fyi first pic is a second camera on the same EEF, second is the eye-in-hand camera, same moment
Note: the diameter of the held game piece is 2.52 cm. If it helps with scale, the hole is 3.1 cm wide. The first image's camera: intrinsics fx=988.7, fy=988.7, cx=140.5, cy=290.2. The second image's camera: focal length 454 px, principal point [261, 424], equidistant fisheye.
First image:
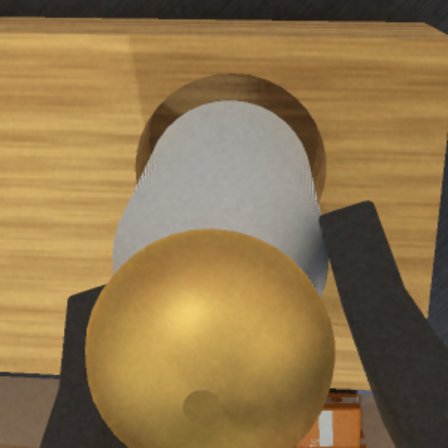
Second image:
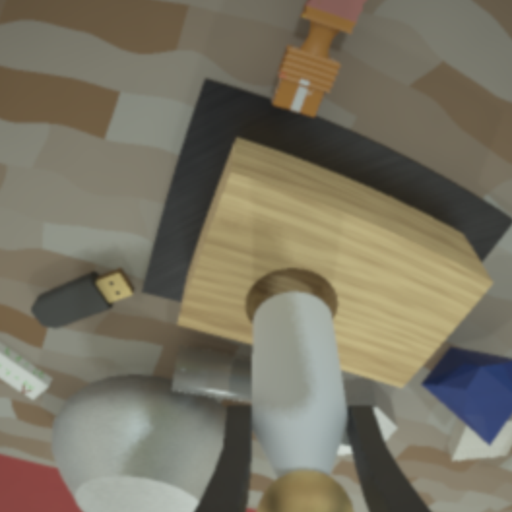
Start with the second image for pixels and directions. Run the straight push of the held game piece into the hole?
Yes. It's lined up and straight, so guide it straight in.
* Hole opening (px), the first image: [229, 169]
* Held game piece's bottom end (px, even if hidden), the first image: [228, 181]
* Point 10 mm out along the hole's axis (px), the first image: [228, 184]
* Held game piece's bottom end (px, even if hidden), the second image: [292, 322]
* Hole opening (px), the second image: [291, 306]
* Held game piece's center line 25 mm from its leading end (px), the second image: [297, 380]
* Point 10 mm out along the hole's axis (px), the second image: [293, 325]
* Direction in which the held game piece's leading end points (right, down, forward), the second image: [0.00, -0.80, 0.60]
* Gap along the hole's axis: 8 mm
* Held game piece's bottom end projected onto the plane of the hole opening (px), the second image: [291, 306]
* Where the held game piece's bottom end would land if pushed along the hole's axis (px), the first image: [229, 169]
